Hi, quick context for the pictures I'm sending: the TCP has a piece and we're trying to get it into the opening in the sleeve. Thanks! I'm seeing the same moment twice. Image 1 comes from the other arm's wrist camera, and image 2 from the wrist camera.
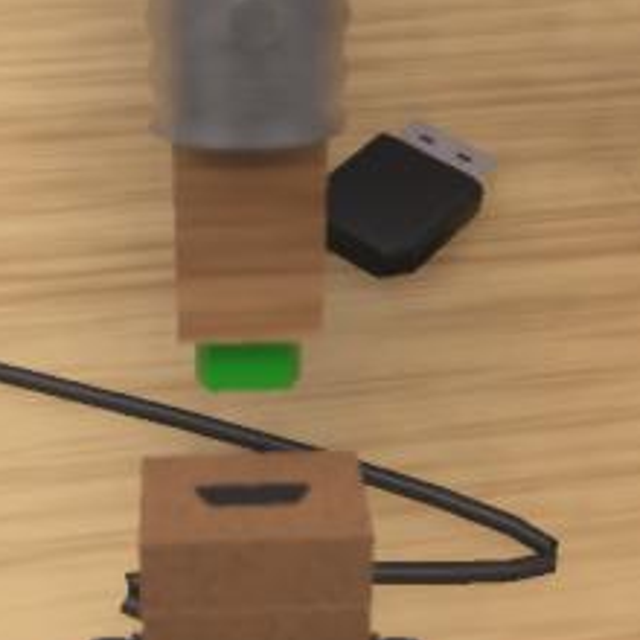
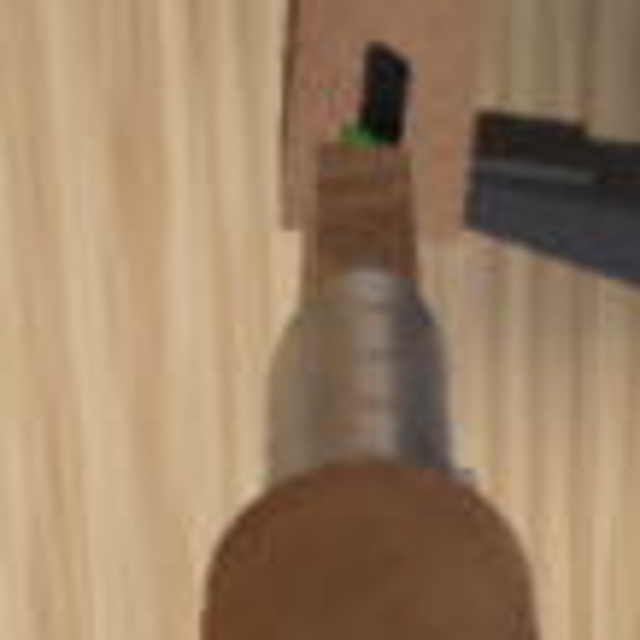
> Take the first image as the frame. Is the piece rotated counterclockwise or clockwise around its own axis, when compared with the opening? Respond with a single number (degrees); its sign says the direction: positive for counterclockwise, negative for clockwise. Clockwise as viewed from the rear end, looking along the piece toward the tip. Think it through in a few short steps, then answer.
Across its tip, its midline runs from [197, 386] to [299, 383]
Matched to the opening, that would run from [197, 386] to [299, 383]
So it's rolled about 0°
Answer: 0

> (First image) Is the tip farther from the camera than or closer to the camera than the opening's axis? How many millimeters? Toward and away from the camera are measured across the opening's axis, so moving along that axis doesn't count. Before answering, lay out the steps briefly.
The first image: tip at [248, 385], opening at [252, 494]
The second image: tip at [350, 182], opening at [382, 110]
Let g be the gap along the axis, d the offset away from the first image's camera, and s the offset to the right in the first image
s ≈ -0.3 mm
In the first image it looks 8.8 mm out along the axis: 0.81 g + 0.59 d = 8.8
In the second image it looks -2.2 mm across the axis (right is positive): -0.98 d + 0.2 s = -2.2
Solving: g = 9.3 mm, d = 2.2 mm
Answer: Farther, 2.2 mm
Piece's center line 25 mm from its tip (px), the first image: [247, 93]
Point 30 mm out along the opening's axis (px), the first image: [252, 158]
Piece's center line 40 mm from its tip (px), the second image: [364, 604]
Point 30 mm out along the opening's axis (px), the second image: [397, 373]
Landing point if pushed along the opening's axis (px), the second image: [348, 111]
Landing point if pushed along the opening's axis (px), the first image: [249, 479]

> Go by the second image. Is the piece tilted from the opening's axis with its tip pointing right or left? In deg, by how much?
0 degrees
